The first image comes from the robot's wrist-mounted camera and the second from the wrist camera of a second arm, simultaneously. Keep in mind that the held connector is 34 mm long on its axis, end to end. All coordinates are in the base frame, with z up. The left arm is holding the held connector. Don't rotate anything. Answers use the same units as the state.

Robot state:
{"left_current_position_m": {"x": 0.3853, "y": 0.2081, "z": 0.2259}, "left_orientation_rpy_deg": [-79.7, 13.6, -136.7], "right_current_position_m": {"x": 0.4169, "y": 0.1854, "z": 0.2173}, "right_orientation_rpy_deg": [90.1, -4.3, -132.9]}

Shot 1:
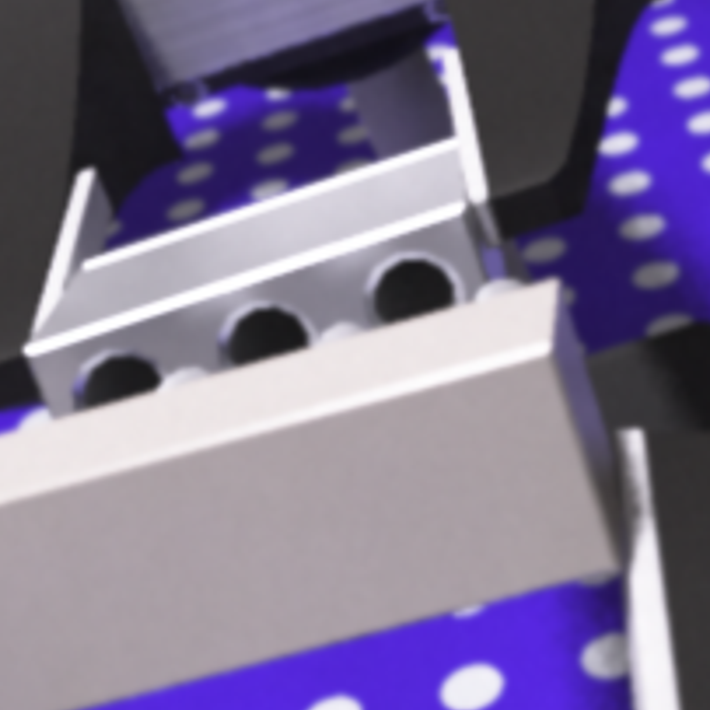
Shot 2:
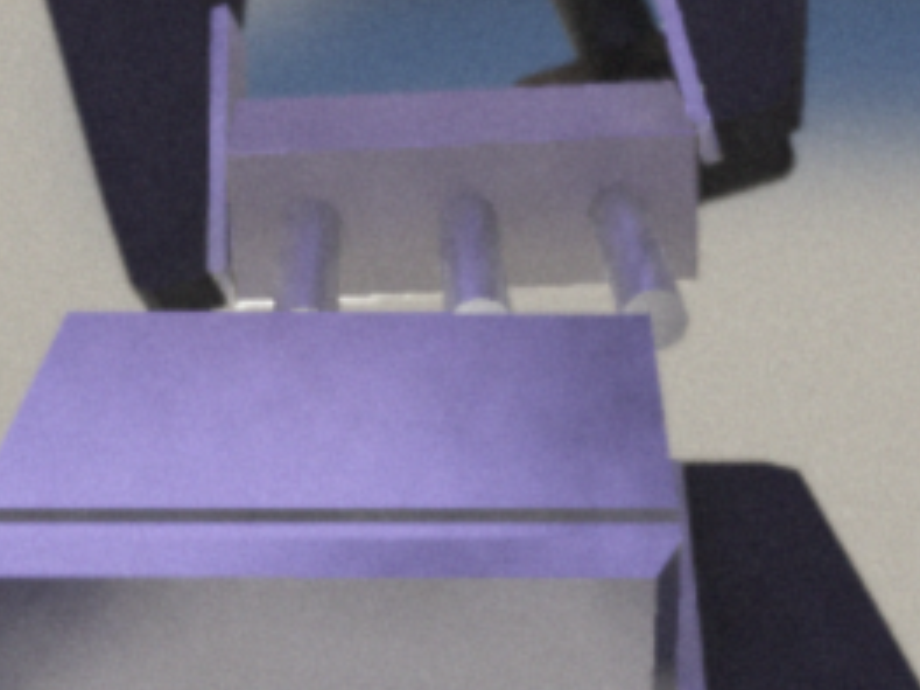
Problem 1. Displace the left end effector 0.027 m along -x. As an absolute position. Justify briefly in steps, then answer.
Now at {"x": 0.3853, "y": 0.2081, "z": 0.2259}
Move by {"x": -0.0270, "y": 0.0000, "z": 0.0000}
x: 0.3853 - 0.0270 = 0.3583
y: 0.2081 + 0.0000 = 0.2081
z: 0.2259 + 0.0000 = 0.2259
So: {"x": 0.3583, "y": 0.2081, "z": 0.2259}

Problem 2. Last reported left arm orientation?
[-79.7, 13.6, -136.7]
